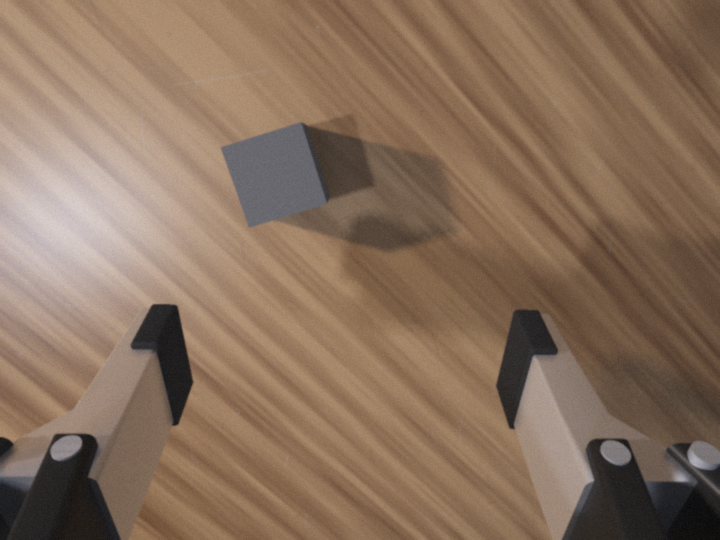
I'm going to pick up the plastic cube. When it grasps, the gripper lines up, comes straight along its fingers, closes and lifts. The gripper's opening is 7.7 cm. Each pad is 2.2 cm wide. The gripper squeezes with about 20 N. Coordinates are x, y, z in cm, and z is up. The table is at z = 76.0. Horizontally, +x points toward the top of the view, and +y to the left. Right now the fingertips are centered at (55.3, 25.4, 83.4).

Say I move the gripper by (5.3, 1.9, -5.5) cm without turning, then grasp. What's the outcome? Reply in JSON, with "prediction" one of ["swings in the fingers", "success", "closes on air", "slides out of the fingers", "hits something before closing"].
{"prediction": "success"}

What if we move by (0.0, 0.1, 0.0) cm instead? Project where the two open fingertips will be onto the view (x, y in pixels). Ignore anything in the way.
(181, 345) and (498, 349)

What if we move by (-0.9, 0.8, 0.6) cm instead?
(147, 390) and (476, 394)
